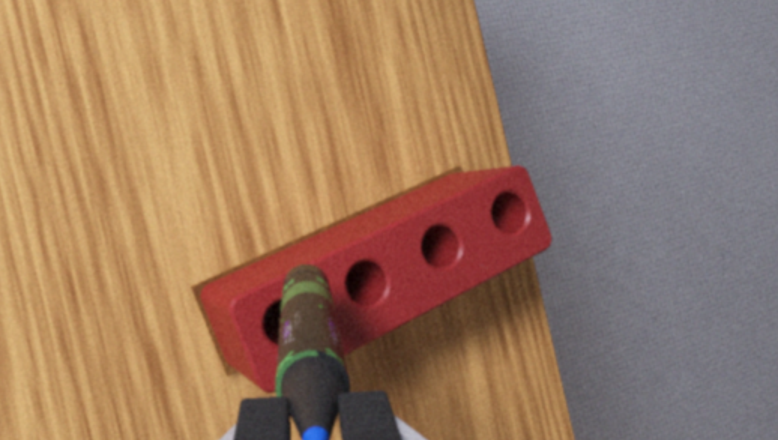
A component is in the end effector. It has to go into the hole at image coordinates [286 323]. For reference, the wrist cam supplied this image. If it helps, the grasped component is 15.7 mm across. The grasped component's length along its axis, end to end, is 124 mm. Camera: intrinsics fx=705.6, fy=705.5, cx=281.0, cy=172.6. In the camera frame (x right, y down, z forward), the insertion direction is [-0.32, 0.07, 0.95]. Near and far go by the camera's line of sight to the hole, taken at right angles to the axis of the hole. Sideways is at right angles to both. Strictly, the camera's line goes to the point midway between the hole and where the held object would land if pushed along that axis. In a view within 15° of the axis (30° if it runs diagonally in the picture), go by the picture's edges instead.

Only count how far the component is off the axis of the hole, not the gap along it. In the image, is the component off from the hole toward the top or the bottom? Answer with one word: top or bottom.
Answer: top

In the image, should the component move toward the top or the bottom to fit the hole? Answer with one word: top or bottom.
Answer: bottom

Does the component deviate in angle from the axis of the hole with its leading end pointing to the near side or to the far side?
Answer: far side

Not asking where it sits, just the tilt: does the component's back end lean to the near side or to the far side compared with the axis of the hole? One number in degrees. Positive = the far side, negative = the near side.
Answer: -16

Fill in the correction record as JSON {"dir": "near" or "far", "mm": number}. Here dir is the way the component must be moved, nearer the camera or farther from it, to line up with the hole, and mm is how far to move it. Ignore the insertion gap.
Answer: {"dir": "far", "mm": 5}

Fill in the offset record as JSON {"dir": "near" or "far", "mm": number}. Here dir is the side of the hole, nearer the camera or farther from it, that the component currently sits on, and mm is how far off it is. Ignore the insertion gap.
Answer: {"dir": "near", "mm": 5}

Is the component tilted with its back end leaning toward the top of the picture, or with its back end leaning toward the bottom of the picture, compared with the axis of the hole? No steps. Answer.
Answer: down
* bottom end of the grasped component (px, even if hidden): (306, 286)
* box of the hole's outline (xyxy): [264, 299, 308, 347]
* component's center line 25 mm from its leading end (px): (307, 305)
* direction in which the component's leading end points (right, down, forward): [0.02, -0.07, 1.00]
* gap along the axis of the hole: 22 mm
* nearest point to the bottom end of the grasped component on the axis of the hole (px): (307, 331)
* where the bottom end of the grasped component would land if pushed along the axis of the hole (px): (285, 281)
